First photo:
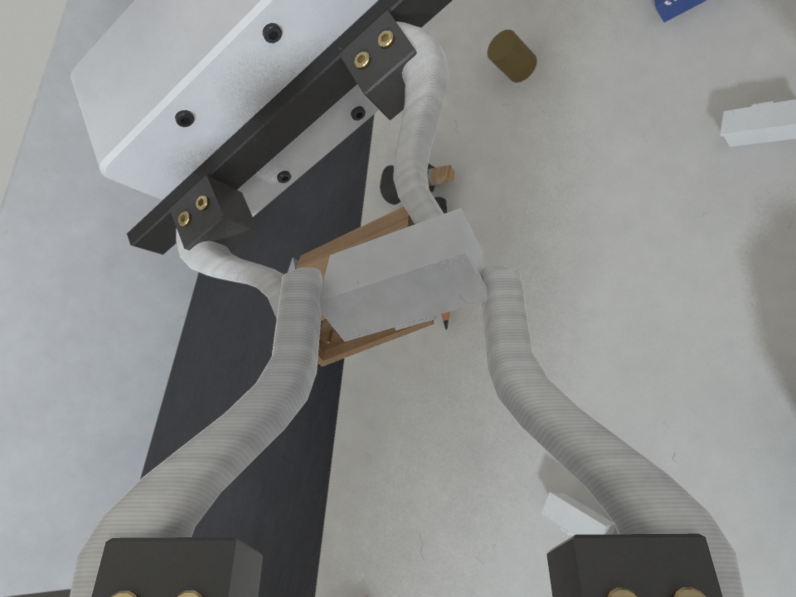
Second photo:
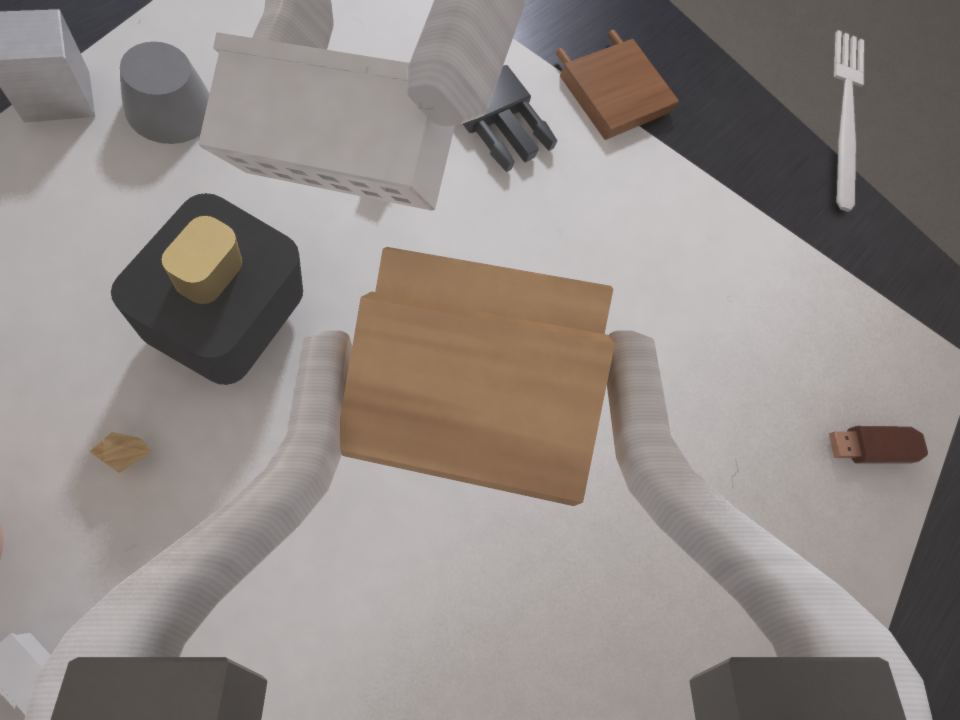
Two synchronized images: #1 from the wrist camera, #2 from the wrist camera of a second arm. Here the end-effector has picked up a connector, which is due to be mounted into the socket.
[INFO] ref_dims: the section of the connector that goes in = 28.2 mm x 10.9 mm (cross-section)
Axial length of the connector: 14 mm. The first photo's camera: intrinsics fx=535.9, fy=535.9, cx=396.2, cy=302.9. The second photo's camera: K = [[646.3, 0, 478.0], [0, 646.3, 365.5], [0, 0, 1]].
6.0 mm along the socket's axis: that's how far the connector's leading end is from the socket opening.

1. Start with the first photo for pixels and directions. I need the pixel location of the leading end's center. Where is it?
(405, 252)
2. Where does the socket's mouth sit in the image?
(358, 327)
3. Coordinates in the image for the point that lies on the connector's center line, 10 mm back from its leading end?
(401, 286)
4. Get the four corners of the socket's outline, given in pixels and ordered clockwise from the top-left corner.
(295, 331), (397, 288), (422, 322), (323, 360)
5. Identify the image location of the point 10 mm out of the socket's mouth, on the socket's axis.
(352, 357)
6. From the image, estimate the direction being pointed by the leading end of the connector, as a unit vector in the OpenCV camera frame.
[0.08, -0.69, 0.71]
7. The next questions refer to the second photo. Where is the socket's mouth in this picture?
(501, 270)
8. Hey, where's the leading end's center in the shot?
(320, 180)
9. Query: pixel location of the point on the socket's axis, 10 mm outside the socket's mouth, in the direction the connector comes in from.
(513, 204)
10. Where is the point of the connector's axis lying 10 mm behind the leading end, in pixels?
(337, 103)
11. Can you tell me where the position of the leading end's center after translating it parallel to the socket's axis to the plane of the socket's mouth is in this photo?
(312, 227)
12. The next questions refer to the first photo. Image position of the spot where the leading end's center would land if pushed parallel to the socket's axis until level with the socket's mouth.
(406, 235)
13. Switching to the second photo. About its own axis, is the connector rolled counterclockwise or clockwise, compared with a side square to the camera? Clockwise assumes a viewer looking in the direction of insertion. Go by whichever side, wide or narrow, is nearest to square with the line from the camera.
clockwise
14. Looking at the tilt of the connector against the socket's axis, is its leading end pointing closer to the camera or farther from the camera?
closer
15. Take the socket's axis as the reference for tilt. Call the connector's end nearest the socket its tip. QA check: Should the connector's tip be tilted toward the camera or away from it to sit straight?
The tip should be tilted 2° away from the camera.
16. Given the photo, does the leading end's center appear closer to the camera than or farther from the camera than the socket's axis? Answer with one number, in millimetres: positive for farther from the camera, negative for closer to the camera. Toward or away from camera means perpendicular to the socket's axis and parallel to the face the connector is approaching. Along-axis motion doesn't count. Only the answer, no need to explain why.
-10.8
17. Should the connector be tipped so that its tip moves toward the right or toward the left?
Its tip should move toward the right.
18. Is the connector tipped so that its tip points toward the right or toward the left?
Its tip points toward the left.
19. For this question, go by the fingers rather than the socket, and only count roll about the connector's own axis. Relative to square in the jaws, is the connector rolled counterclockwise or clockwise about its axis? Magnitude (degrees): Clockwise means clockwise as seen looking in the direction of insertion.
26° counterclockwise
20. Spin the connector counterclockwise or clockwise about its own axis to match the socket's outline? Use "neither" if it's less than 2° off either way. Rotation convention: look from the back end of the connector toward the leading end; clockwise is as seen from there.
counterclockwise
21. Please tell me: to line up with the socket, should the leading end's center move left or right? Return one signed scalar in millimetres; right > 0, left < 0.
26.7
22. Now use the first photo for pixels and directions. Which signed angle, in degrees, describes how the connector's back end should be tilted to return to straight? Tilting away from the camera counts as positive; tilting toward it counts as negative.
-4°
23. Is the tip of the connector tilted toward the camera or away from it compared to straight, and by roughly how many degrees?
Toward the camera, 4°
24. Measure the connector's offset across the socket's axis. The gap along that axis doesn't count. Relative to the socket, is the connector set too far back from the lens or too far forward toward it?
Too far forward toward the lens, 27.7 mm.
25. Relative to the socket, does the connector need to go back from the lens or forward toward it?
Back from the lens, 27.7 mm.
